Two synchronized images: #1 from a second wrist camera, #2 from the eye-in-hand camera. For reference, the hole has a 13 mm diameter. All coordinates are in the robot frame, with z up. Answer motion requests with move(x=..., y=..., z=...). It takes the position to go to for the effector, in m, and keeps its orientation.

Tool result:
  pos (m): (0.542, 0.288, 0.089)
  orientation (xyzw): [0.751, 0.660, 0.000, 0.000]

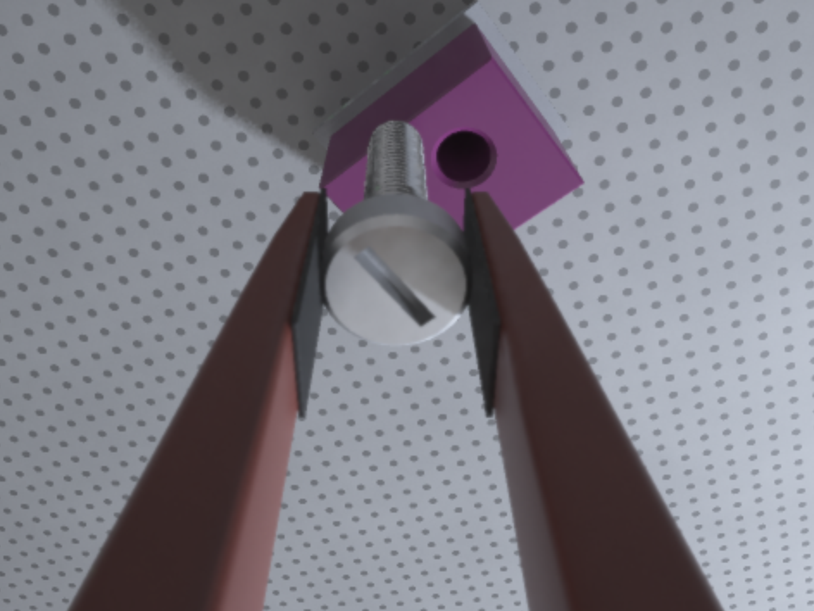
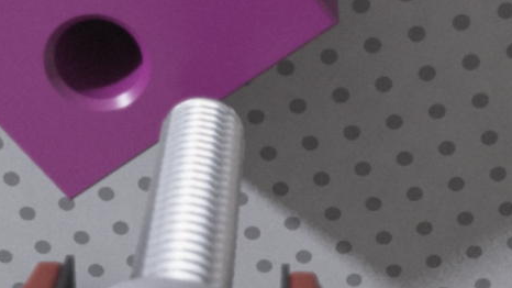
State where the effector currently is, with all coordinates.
(0.542, 0.288, 0.089)
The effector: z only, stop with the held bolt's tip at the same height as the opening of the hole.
move(x=0.542, y=0.288, z=0.081)
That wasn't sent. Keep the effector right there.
move(x=0.542, y=0.288, z=0.089)
